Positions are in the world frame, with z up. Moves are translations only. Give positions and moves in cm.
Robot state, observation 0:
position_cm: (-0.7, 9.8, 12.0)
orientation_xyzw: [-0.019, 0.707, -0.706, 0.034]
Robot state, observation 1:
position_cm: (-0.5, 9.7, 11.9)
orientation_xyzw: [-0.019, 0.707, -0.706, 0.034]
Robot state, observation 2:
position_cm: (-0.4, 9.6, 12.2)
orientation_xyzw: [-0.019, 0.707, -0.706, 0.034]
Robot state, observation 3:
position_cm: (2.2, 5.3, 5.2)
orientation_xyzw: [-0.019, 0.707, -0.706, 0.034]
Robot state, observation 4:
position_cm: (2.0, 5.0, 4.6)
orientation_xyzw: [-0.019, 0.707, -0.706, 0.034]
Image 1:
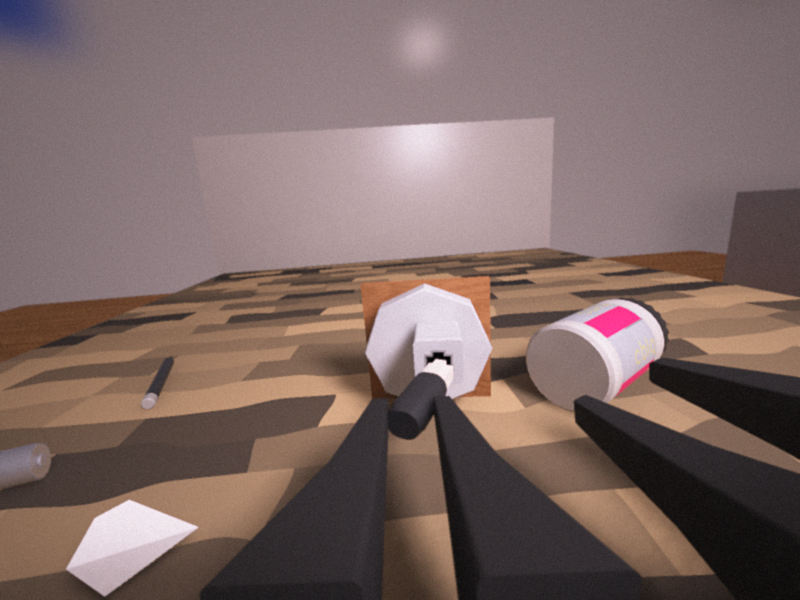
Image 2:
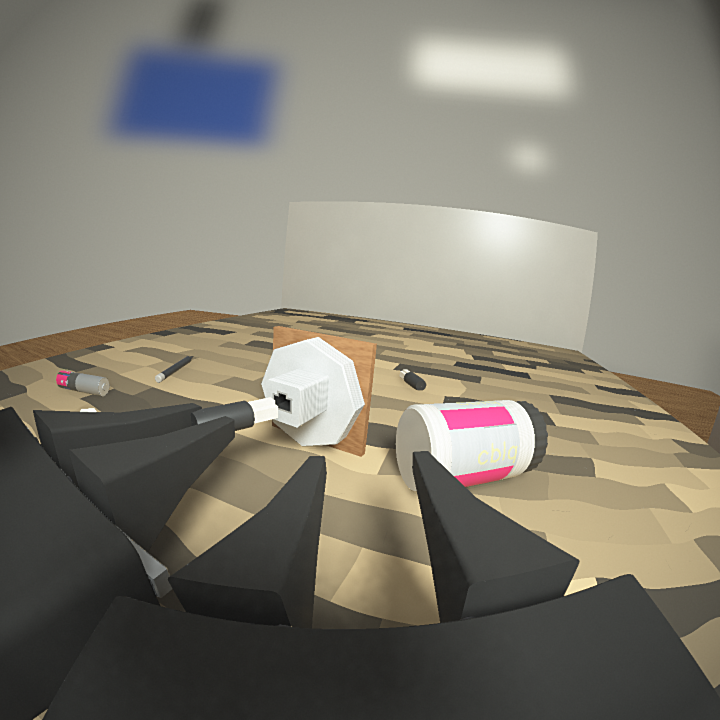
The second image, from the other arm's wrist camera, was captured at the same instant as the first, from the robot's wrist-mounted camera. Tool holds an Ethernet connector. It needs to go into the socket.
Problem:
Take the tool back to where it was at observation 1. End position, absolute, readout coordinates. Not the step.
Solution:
(-0.5, 9.7, 11.9)
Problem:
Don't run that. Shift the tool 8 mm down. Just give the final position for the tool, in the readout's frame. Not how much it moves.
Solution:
(2.0, 5.0, 3.8)
